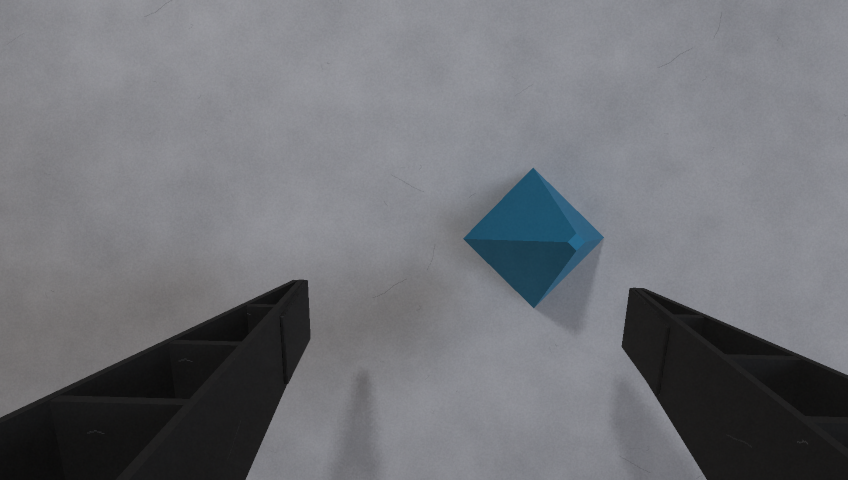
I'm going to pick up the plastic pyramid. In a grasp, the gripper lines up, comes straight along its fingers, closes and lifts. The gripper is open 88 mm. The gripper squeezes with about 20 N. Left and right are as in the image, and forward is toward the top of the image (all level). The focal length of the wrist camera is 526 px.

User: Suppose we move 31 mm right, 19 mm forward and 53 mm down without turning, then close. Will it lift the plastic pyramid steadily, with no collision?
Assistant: Yes.

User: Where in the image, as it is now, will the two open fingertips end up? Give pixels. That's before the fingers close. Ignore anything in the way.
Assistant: (422, 238) and (655, 243)

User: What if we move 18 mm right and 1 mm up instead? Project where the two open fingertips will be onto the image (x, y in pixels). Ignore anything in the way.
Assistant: (371, 310) and (691, 318)

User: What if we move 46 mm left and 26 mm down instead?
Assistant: (188, 297) and (453, 303)
